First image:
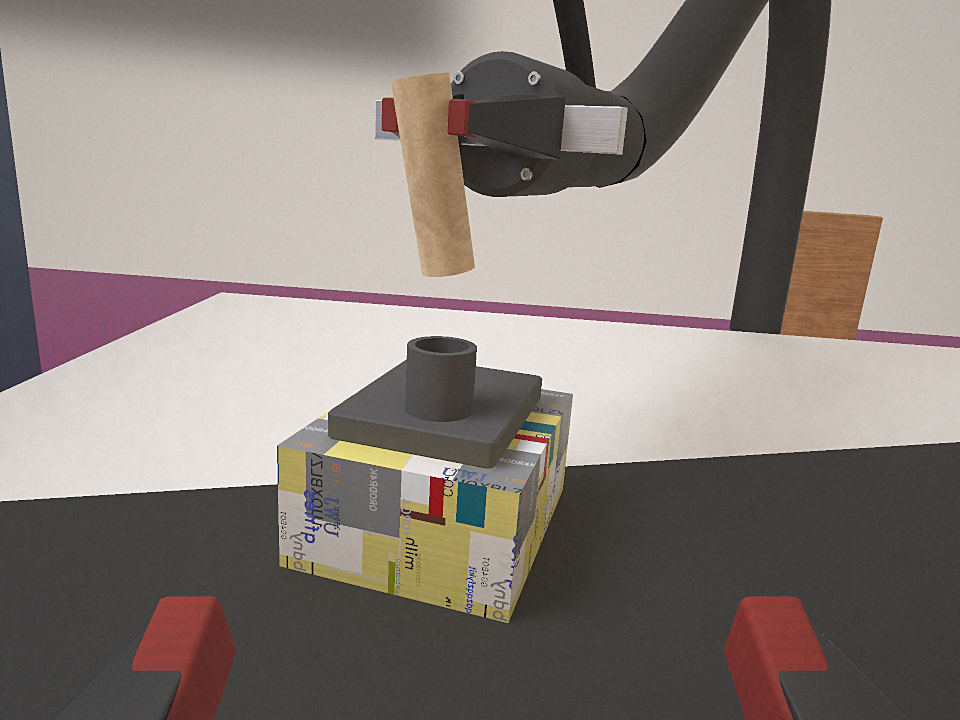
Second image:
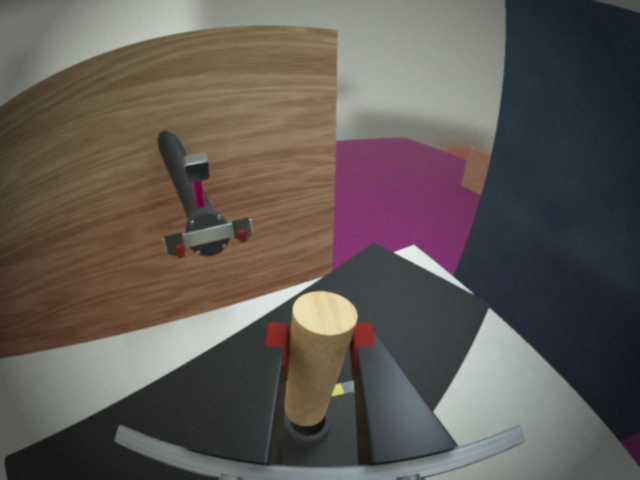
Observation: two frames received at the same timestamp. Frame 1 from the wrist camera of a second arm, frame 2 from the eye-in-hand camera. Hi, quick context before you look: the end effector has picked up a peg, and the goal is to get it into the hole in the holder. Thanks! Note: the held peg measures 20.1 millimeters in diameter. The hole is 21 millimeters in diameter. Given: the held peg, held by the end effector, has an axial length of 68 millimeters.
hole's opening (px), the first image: [442, 345]
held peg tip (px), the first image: [448, 269]
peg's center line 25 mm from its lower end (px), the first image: [438, 202]
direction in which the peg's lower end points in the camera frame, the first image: [0.13, 0.93, 0.35]
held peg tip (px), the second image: [305, 408]
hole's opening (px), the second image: [307, 419]
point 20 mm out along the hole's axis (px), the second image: [306, 410]
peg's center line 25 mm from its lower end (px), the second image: [310, 383]
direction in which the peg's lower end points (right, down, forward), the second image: [-0.13, 0.90, 0.43]
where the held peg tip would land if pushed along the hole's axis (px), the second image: [307, 422]
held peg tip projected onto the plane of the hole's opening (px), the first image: [444, 344]
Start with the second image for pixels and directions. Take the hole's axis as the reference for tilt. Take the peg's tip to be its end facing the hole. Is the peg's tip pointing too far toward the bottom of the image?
Yes
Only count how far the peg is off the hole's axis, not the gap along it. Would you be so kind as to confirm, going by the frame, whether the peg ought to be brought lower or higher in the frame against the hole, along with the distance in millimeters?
Higher, 1.6 mm
